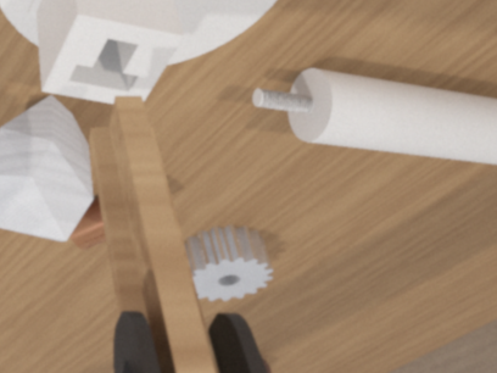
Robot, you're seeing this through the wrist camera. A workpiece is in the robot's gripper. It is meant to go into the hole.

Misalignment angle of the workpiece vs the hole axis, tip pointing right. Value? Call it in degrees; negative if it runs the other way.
-2
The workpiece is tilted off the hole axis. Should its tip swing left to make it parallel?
no
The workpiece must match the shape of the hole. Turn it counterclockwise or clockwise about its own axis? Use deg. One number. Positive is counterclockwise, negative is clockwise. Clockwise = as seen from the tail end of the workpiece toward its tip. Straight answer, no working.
-14
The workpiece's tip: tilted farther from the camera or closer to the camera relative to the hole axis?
farther
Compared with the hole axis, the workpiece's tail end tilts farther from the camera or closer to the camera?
closer
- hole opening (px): [111, 65]
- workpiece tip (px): [123, 117]
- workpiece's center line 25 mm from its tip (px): [144, 207]
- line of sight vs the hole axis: 47 degrees
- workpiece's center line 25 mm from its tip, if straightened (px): [141, 212]
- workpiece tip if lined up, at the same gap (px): [120, 118]
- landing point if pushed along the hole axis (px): [113, 64]
